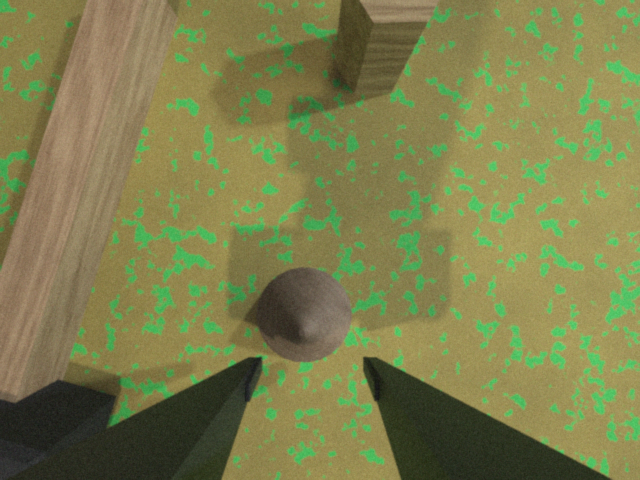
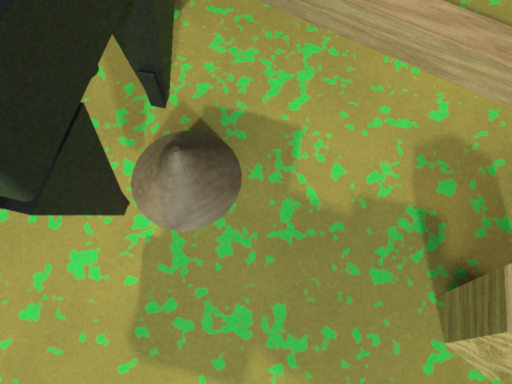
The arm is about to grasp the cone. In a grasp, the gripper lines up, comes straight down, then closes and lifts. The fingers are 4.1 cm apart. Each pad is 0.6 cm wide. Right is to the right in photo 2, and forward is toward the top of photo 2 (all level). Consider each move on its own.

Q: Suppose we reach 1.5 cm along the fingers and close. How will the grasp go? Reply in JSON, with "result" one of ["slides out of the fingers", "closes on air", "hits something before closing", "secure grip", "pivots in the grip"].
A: {"result": "slides out of the fingers"}

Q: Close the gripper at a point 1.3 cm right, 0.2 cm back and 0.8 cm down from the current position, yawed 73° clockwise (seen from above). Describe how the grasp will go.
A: It slips out of the fingers as they lift.

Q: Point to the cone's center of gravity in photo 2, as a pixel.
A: [184, 171]

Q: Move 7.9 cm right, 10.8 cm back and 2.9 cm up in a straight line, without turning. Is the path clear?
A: Yes
